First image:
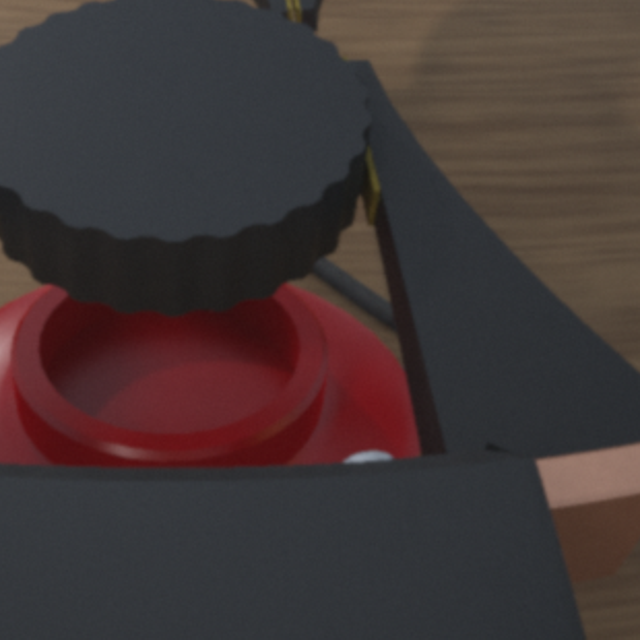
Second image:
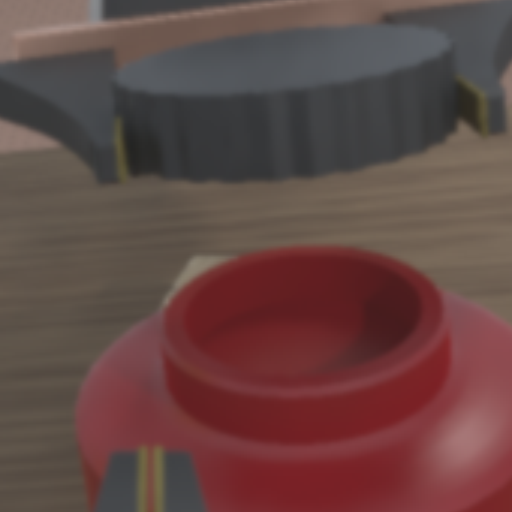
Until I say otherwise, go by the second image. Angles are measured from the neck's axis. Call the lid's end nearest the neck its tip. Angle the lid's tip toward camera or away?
away
